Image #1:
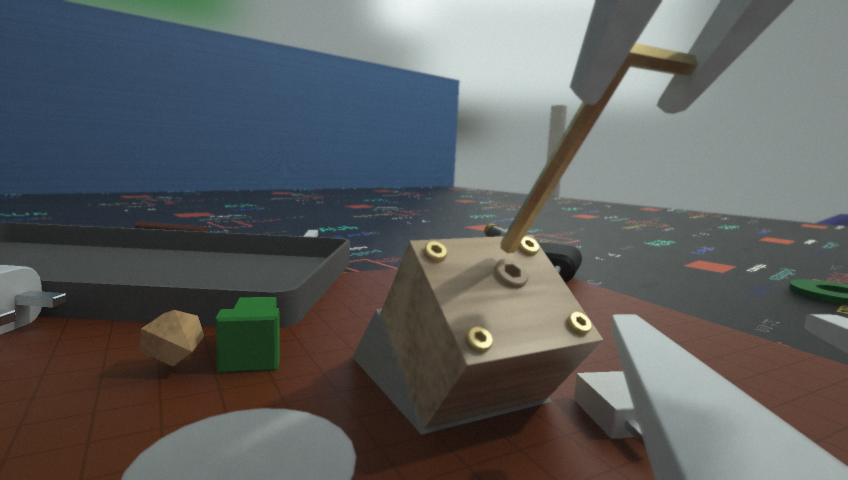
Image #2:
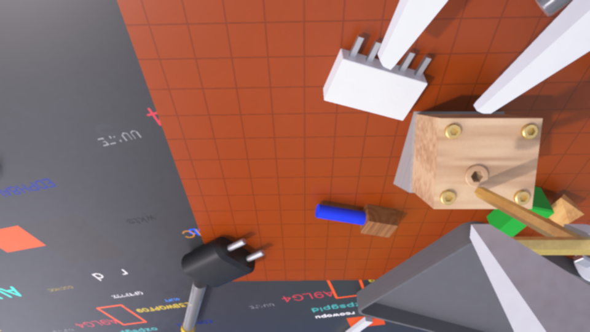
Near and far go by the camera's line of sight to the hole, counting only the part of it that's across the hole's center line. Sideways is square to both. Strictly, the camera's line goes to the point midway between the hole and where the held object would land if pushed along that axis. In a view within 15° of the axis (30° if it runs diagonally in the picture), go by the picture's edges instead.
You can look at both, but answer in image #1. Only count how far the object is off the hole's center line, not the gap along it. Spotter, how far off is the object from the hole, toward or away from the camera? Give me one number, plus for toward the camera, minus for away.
-3.7 mm
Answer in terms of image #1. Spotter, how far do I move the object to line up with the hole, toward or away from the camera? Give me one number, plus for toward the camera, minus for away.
+3.7 mm
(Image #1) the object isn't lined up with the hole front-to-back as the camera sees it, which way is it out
back, away from the camera
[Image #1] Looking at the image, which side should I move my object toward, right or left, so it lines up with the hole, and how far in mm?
Right, 4.7 mm
